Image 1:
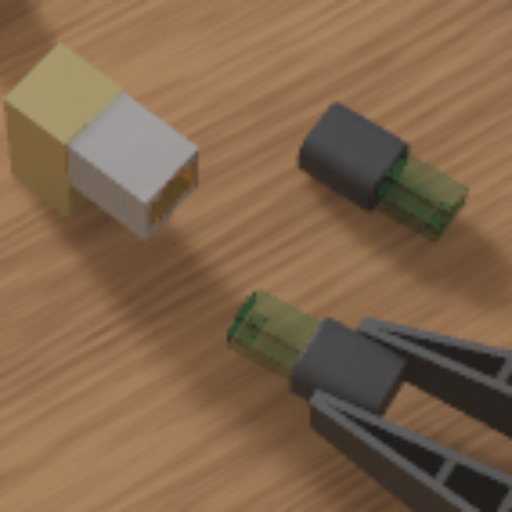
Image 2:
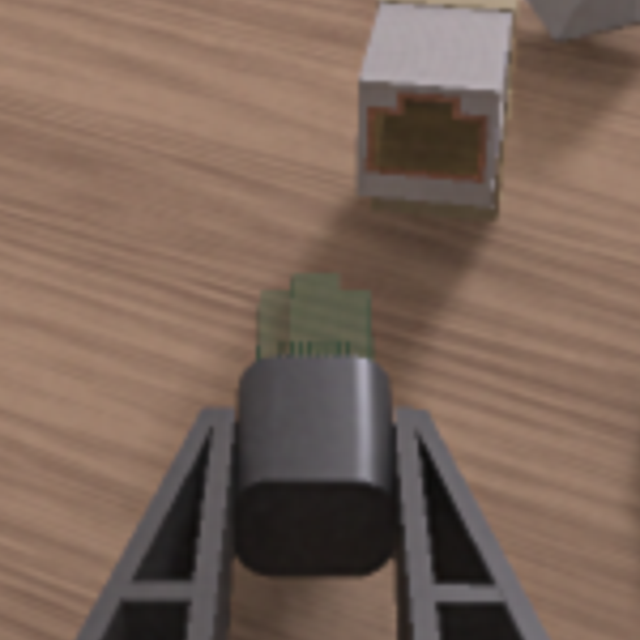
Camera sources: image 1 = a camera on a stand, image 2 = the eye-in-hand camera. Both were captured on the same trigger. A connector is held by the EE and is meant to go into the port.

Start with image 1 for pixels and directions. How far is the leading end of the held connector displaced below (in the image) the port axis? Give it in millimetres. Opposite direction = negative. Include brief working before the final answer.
Tip at [241, 317], port at [172, 195]
Gap along the axis ≈ 25.3 mm
Pushed straight in, it lands at [142, 242]
Its miss has a component of 55.3 px down in the image
Scale that way ≈ 5.09 px/mm
Offset = 55.3 / 5.09 = 10.9 mm
So: 10.9

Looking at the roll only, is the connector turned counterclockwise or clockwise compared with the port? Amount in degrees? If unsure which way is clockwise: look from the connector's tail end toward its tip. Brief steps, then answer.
Across its tip, its midline runs from [226, 340] to [256, 294]
Matched to the port, that would run from [226, 340] to [256, 294]
So it's rolled about 0°
So: 0 degrees

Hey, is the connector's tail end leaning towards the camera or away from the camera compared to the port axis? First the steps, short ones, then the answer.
If it were straight, the connector would be seen about 75° from end-on
It's seen about 78° from end-on
Its tail end leans 78 - 75 = 3° away from the camera, so its tip points towards the camera
So: away

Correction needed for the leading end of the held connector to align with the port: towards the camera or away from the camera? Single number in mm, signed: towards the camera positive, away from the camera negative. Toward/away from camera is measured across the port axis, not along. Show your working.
Image 1: tip at [241, 317], port at [172, 195]
Image 2: tip at [315, 313], port at [426, 144]
Let g be the gap along the axis, d the offset away from image 1's camera, and s the offset downward in image 1
s ≈ 10.9 mm
In image 1 it looks 25.0 mm out along the axis: 0.95 g + 0.31 d = 25.0
In image 2 it looks 19.9 mm out along the axis: 0.52 g + 0.75 d + 0.42 s = 19.9
Solving: g = 25.4 mm, d = 2.8 mm
So: 2.8
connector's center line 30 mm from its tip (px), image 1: [375, 390]
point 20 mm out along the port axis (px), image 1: [250, 254]
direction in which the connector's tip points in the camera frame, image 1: [-0.86, -0.47, 0.21]
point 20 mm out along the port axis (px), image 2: [406, 240]
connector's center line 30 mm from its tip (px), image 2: [313, 506]
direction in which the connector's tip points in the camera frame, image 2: [0.01, -0.57, 0.82]
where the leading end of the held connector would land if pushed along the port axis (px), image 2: [348, 187]

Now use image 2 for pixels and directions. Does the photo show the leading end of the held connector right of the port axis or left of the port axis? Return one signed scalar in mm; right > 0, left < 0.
-7.7

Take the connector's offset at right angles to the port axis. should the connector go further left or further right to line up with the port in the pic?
further right

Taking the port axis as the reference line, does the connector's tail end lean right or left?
right
